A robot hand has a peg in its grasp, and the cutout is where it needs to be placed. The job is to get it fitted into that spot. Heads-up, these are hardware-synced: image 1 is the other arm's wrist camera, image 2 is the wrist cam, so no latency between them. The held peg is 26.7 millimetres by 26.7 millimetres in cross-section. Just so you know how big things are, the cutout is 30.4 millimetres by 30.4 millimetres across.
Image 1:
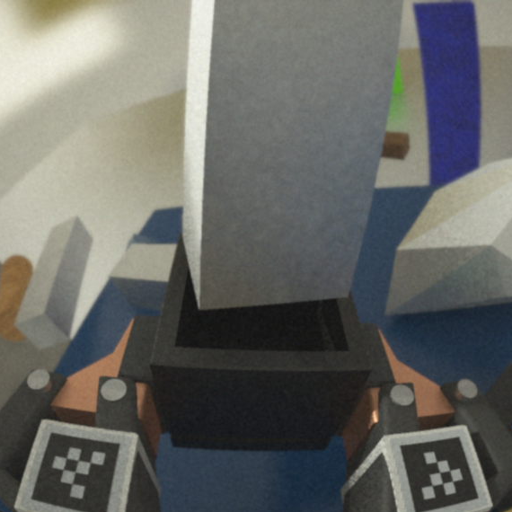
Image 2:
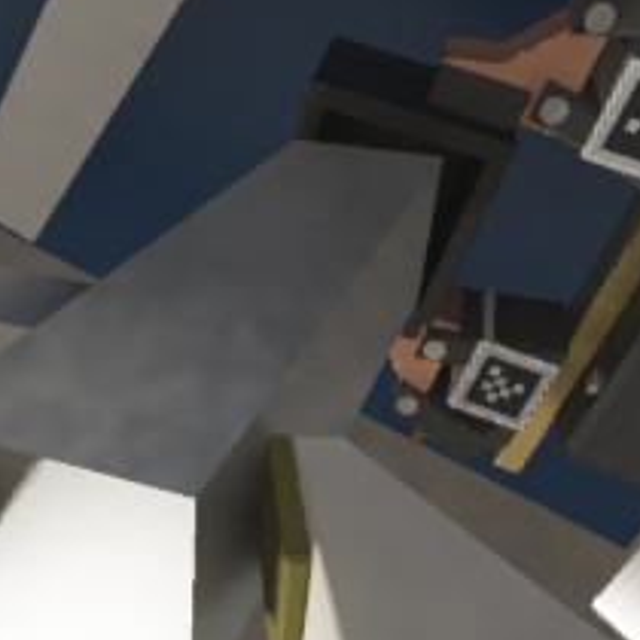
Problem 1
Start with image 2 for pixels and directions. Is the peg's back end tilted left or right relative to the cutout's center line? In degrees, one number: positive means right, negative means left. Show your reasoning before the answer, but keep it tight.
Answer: Tip at (357, 221)
50 mm back along its center line: (271, 323)
If it were straight, that would be at (324, 354)
The difference has a component of 57.9 px left
At about 7.06 px/mm, that's 57.9 / 7.06 = 8.2 mm
Its back end leans asin(8.2 / 50) = 9° that way, so its tip points right
So: -9
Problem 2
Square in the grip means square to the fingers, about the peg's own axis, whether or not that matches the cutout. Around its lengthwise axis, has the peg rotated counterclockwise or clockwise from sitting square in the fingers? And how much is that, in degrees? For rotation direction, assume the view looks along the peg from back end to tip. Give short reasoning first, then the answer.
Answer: Across its tip, its midline runs from (288, 211) to (429, 232)
Square in the fingers, that would run from (288, 213) to (429, 231)
So it's rolled about 1° clockwise
So: clockwise, 1°
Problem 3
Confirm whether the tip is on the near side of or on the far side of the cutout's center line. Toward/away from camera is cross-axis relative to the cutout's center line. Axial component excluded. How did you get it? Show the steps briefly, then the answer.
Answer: Image 2: tip at (357, 221), cutout at (374, 212)
Image 1: tip at (257, 263), cutout at (261, 289)
Let g be the gap along the axis, d the offset away from image 2's camera, and s the offset to the right in image 2
s ≈ -2.7 mm
In image 2 it looks 2.1 mm out along the axis: 0.36 g + 0.93 d + 0.02 s = 2.1
In image 1 it looks 4.9 mm out along the axis: 0.73 g - 0.17 d - 0.66 s = 4.9
Solving: g = 4.4 mm, d = 0.6 mm
So: far side
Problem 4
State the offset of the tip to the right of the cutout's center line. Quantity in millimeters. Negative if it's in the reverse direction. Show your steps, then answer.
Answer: Tip at (357, 221), cutout at (374, 212)
Gap along the axis ≈ 4.4 mm
Pushed straight in, it lands at (359, 213)
Its miss has a component of 14.6 px left
Scale that way ≈ 5.32 px/mm
Offset = 14.6 / 5.32 = 2.7 mm
So: -2.7
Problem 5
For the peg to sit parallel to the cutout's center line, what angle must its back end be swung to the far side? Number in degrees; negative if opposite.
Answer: 3
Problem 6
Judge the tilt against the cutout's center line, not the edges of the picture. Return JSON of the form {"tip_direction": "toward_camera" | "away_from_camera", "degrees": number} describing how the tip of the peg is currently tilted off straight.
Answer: {"tip_direction": "away_from_camera", "degrees": 3}
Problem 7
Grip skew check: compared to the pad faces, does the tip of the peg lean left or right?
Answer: right
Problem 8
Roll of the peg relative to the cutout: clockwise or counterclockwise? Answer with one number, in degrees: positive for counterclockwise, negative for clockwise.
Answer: 13
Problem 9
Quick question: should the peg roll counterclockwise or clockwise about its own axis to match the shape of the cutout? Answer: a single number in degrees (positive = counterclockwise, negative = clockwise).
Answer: -13
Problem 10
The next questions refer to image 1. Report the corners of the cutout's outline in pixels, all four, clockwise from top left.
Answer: (193, 241), (323, 247), (349, 351), (174, 346)
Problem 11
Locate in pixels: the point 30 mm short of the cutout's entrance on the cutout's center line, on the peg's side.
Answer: (276, 145)
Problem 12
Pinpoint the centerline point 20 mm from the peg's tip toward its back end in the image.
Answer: (268, 164)
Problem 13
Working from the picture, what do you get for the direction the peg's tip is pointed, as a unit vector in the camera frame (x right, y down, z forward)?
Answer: [-0.08, 0.86, 0.50]
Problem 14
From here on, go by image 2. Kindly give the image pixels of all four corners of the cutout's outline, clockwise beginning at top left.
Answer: (324, 107), (487, 160), (419, 306), (275, 258)
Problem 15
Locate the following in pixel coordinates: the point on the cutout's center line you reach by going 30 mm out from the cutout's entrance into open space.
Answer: (360, 280)
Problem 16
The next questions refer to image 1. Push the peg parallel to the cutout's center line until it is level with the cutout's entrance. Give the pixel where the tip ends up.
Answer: (255, 280)
